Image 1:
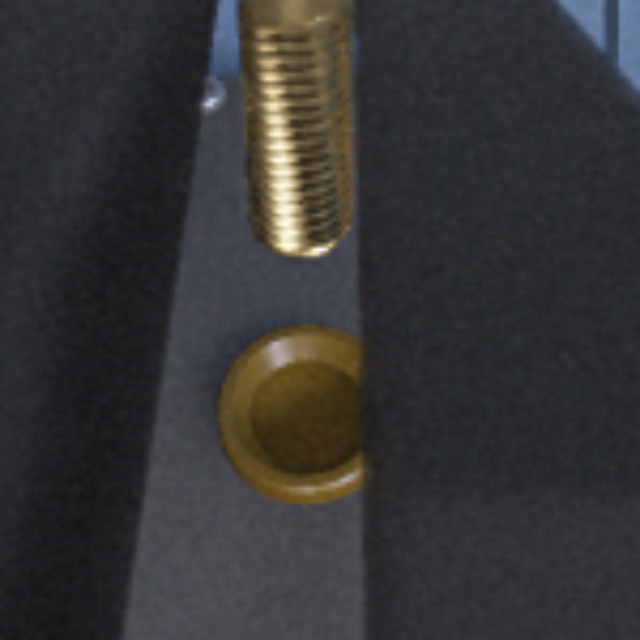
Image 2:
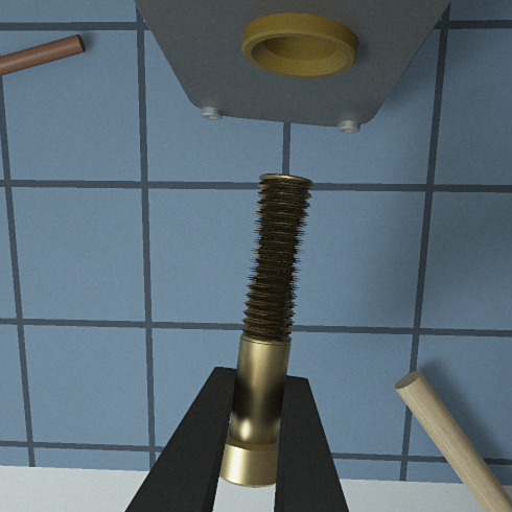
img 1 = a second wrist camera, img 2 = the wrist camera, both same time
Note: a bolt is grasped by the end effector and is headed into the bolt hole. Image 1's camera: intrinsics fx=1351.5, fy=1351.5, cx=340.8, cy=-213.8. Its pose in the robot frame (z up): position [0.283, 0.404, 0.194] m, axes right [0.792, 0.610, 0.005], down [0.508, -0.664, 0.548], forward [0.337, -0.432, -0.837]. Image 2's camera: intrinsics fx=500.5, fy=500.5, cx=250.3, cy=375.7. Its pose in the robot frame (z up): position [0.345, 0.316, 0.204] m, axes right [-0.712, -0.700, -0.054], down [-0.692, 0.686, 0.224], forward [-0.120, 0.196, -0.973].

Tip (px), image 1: (300, 217)
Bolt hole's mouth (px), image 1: (306, 401)
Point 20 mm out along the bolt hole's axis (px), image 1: (300, 290)
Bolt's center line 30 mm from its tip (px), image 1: (295, 17)
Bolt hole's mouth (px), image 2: (298, 58)
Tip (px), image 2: (286, 178)
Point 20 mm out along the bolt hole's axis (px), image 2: (285, 175)
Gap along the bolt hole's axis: 19.0 mm
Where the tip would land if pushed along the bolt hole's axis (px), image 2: (297, 78)
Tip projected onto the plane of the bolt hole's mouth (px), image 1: (305, 321)
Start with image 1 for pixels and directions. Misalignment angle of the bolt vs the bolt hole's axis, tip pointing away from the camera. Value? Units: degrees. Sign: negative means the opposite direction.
-1
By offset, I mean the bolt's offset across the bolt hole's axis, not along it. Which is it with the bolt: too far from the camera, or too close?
Too far from the camera, 10.4 mm.
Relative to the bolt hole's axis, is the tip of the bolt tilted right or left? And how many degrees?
Left, 1 deg
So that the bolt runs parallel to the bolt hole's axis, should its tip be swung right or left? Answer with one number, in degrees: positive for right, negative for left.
1
